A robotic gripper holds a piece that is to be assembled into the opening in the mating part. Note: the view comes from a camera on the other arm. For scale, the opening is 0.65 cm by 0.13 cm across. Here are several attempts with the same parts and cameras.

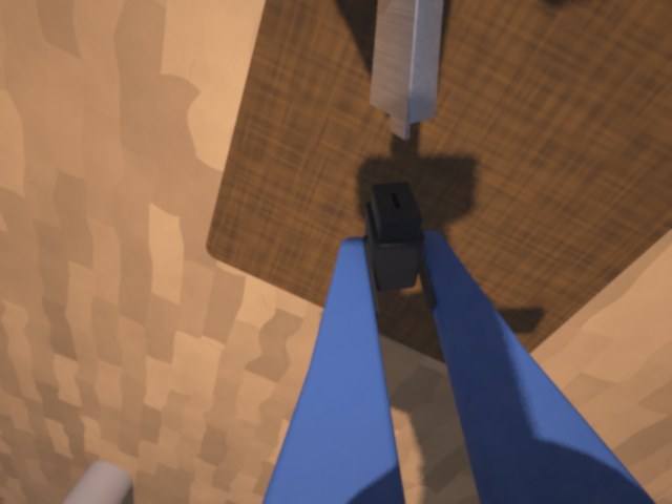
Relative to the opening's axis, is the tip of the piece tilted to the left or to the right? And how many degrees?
Right, 1 degree

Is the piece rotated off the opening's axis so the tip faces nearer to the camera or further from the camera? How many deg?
Nearer, 5 degrees

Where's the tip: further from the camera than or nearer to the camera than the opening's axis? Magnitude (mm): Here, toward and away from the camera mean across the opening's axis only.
Nearer, 1.6 mm
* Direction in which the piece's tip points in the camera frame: [0.05, 0.74, 0.67]

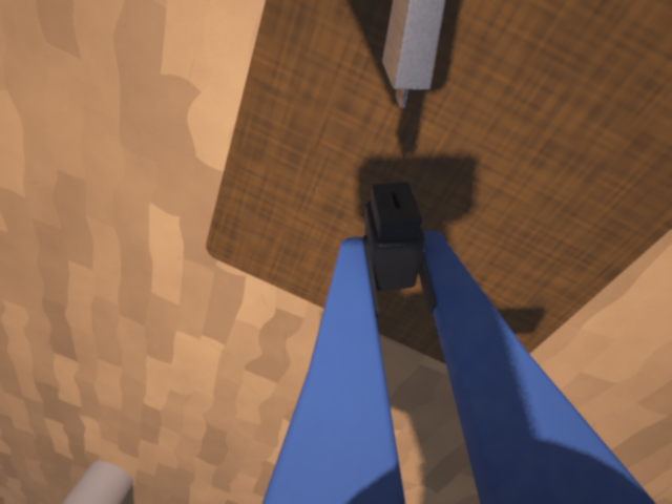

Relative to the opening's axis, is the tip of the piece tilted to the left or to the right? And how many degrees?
Left, 5 degrees

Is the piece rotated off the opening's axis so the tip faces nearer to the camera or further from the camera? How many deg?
Nearer, 1 degree
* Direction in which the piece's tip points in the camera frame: [-0.04, 0.68, 0.73]

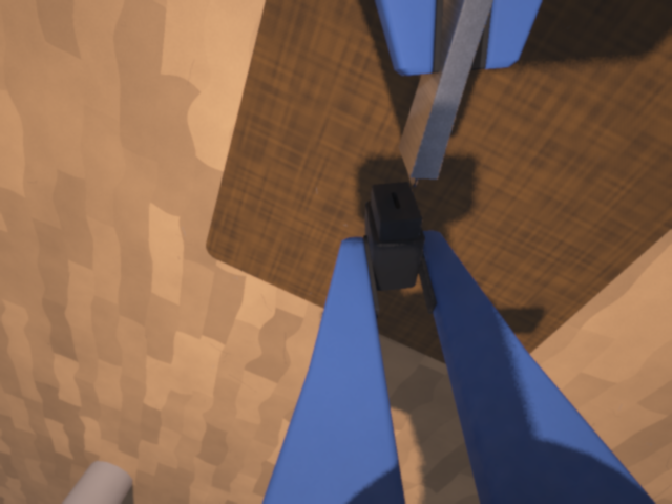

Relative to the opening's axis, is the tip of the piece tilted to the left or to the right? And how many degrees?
Left, 8 degrees

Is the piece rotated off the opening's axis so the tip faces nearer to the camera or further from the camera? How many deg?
Nearer, 2 degrees

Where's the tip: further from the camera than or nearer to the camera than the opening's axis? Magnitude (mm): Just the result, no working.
Further, 4.5 mm
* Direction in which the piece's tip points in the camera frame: [-0.10, 0.68, 0.72]

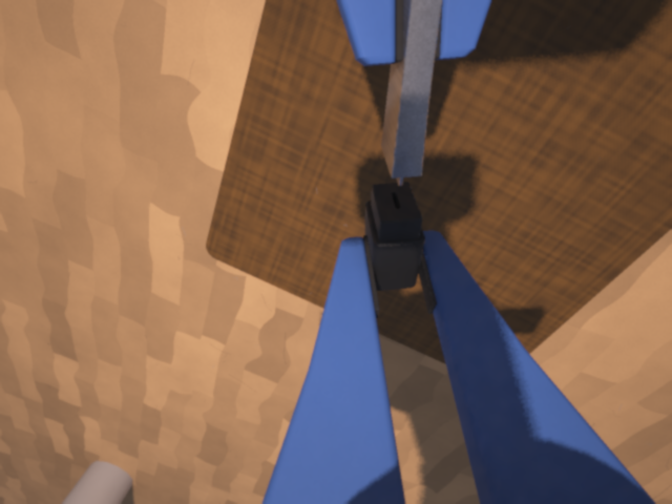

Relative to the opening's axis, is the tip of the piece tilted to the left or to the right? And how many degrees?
0 degrees

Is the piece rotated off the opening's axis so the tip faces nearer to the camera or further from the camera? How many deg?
0 degrees

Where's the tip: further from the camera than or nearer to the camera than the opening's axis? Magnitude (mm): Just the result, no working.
Nearer, 0.1 mm
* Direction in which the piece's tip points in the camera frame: [0.04, 0.67, 0.74]

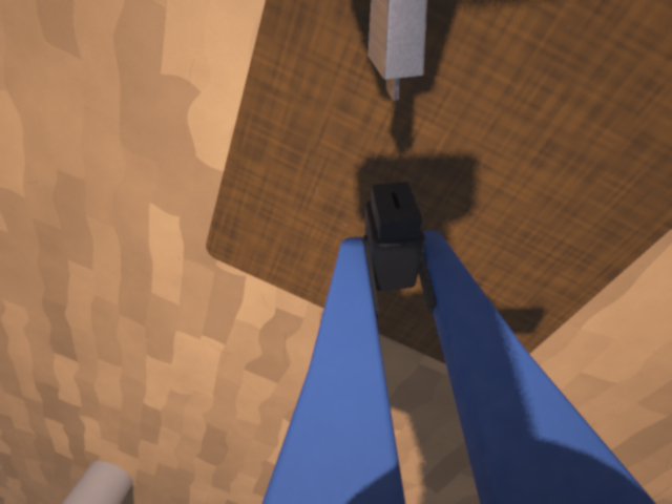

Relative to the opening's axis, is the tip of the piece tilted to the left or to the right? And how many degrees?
Right, 1 degree

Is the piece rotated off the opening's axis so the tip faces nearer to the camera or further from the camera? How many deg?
Nearer, 2 degrees

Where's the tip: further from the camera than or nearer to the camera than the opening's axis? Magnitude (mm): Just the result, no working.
Nearer, 3.4 mm
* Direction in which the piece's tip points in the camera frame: [0.06, 0.71, 0.70]

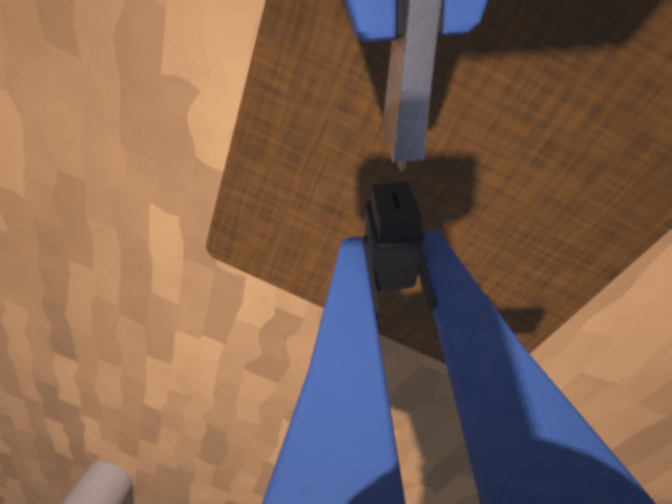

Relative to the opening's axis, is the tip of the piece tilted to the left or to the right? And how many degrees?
0 degrees

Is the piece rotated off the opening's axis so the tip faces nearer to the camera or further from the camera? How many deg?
0 degrees

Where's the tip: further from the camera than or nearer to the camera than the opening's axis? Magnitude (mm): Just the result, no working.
0.0 mm
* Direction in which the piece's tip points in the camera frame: [0.04, 0.68, 0.73]

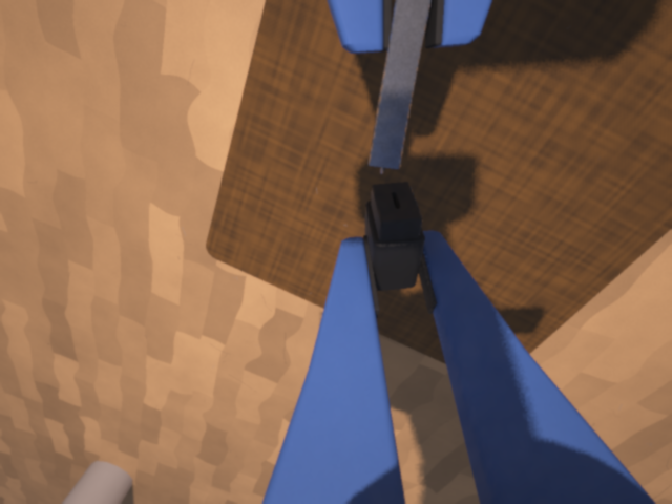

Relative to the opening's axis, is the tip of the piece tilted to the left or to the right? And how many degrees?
Left, 5 degrees

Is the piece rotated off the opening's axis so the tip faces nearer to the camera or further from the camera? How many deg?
Further, 7 degrees
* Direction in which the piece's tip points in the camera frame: [-0.03, 0.58, 0.81]
